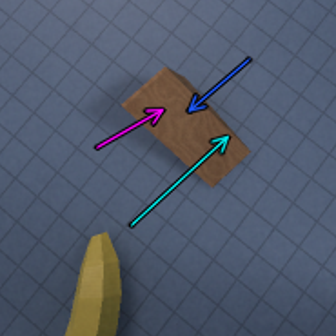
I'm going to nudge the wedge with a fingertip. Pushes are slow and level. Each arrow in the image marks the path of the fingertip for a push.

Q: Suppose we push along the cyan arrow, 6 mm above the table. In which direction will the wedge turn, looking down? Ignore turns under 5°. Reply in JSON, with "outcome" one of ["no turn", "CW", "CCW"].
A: {"outcome": "CCW"}
